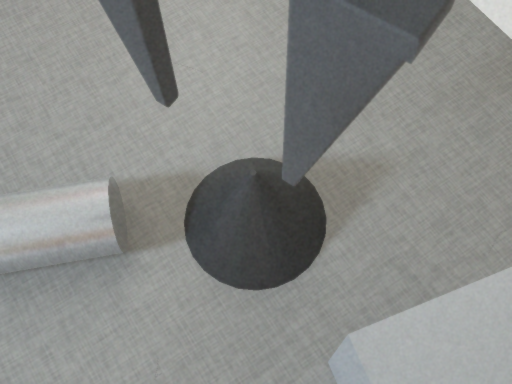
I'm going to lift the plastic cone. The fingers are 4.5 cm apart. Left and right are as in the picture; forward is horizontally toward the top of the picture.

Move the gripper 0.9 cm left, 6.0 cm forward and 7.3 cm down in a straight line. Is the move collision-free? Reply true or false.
true
